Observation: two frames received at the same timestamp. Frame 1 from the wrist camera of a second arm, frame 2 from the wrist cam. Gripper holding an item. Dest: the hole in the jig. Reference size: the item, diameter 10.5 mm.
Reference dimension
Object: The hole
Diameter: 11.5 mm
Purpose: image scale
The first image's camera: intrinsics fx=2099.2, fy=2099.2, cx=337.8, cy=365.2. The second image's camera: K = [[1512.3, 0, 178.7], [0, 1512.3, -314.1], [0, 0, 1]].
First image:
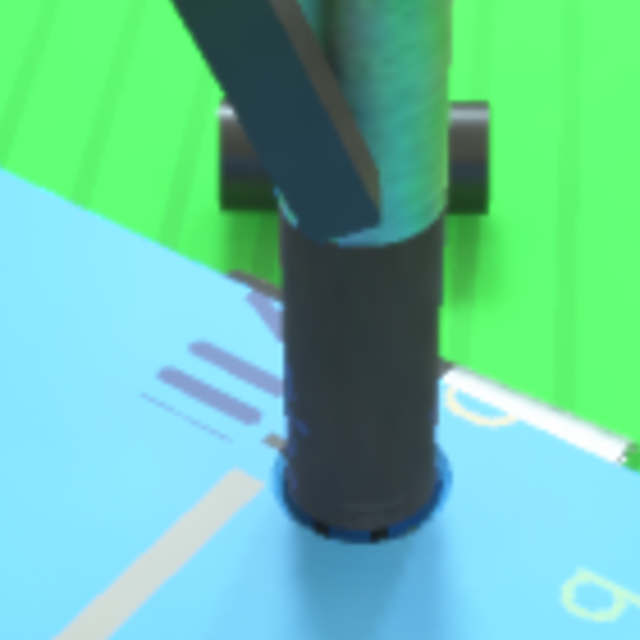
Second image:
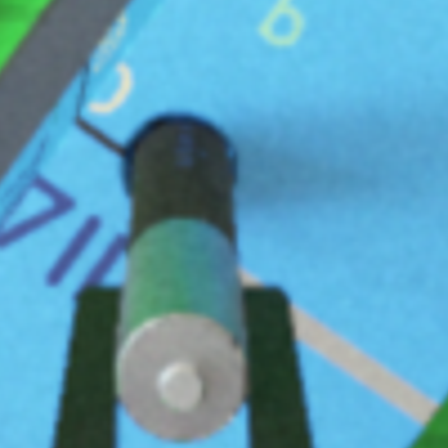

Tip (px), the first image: (361, 479)
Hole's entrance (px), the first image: (361, 477)
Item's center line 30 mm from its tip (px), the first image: (362, 135)
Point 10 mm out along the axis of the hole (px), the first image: (361, 373)
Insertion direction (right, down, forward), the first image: [0.01, 0.73, 0.68]
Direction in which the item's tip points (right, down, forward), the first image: [0.00, 0.73, 0.68]
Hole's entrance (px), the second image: (178, 167)
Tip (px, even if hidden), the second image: (182, 168)
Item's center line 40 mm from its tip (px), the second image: (182, 355)
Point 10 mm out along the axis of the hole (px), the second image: (178, 205)
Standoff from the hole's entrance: 0.2 mm
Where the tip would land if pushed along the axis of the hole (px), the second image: (182, 168)
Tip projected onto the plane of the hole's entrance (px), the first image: (361, 481)

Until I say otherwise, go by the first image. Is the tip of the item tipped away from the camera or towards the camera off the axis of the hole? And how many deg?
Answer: 0°

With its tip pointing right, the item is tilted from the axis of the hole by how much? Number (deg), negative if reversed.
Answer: 0

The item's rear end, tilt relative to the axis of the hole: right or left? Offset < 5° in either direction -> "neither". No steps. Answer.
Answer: neither

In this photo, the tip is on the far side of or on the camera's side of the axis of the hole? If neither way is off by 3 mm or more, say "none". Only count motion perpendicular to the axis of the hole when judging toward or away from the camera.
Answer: none

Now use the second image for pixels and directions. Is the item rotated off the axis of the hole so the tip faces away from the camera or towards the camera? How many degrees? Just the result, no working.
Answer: 0°
